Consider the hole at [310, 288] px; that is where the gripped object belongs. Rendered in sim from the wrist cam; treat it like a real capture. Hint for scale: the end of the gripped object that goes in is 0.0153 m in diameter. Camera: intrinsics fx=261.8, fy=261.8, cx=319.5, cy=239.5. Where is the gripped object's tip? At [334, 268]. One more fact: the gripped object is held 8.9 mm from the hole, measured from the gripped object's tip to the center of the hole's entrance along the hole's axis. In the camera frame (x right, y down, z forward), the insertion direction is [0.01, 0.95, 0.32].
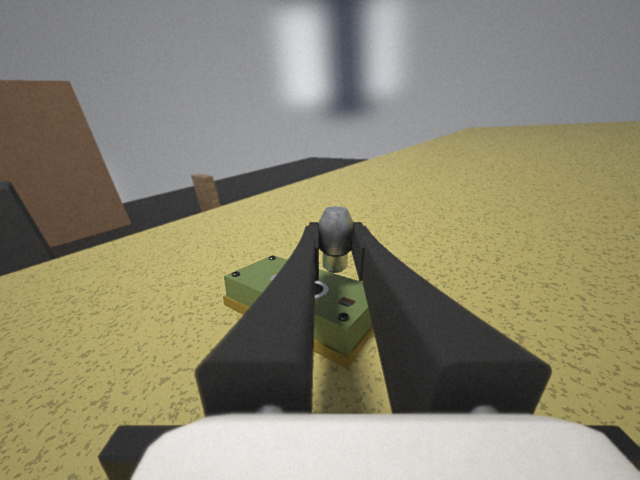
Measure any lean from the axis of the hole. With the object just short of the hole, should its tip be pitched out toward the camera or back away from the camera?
Out toward the camera
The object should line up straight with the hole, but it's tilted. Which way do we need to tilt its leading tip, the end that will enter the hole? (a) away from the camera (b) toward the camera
b
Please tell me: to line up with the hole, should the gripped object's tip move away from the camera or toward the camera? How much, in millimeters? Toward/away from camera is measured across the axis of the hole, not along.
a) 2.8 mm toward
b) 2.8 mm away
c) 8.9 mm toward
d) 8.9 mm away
c
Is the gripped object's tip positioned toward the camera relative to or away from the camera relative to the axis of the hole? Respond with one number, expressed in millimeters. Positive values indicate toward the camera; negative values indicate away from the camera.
-8.9
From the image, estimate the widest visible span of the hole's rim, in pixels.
27
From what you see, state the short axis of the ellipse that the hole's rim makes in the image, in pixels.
13
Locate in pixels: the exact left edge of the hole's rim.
[296, 288]
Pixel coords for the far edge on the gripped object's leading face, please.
[334, 264]
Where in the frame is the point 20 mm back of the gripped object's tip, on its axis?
[335, 238]
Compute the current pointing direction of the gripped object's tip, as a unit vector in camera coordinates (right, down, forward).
[0.00, 0.93, 0.38]
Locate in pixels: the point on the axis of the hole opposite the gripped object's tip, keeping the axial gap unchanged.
[309, 275]
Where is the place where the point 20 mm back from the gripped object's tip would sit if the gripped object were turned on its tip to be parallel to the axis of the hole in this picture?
[335, 237]
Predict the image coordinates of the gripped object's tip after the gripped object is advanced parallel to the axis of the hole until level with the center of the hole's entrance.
[334, 281]
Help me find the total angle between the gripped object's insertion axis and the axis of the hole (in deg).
3.4
